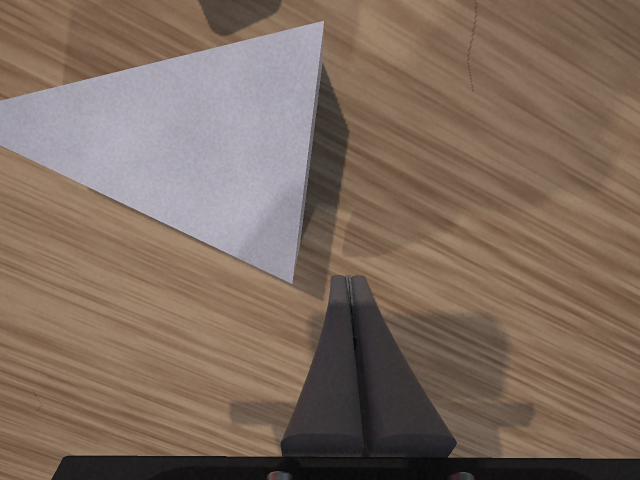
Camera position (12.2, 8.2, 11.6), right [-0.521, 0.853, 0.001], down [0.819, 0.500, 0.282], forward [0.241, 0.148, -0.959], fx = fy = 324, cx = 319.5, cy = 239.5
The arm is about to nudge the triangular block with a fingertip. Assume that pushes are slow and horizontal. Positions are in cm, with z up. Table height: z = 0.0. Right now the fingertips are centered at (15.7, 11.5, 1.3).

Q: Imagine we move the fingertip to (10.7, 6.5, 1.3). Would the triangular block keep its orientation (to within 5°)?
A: No.

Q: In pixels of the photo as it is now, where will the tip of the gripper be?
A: (297, 65)

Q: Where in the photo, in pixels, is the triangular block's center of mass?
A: (211, 149)

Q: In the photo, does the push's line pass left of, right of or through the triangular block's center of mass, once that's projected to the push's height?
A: Right of it
